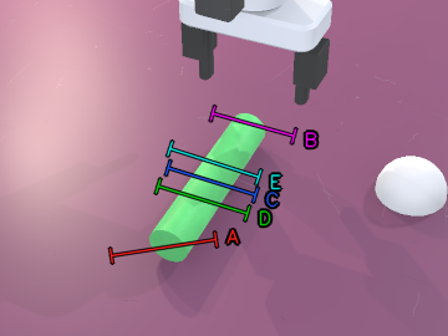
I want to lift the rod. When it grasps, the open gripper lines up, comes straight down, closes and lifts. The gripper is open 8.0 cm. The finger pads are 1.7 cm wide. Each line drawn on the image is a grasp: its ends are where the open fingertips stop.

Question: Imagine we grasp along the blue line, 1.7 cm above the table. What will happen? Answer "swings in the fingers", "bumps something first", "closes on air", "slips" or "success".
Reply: success
